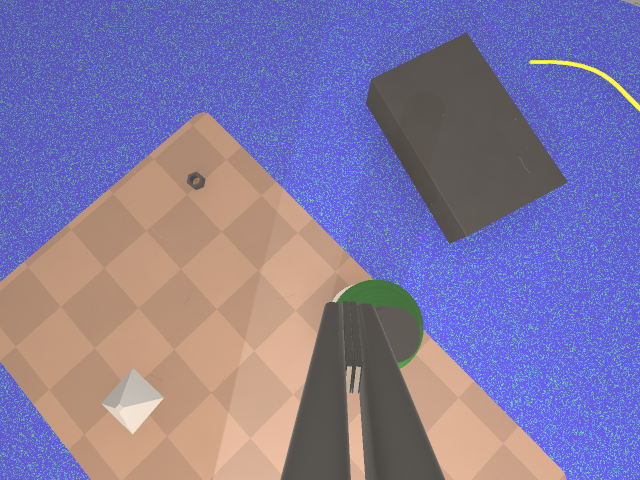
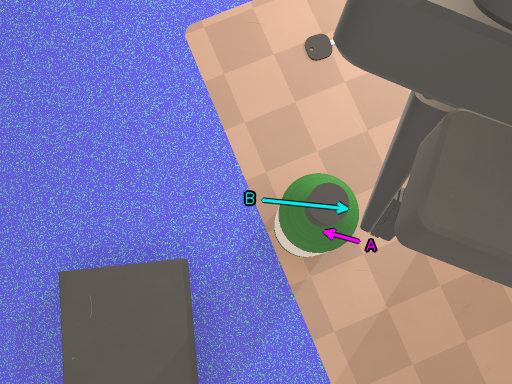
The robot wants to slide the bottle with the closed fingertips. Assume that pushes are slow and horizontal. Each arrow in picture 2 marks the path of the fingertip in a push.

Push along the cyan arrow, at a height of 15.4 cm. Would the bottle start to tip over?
Yes
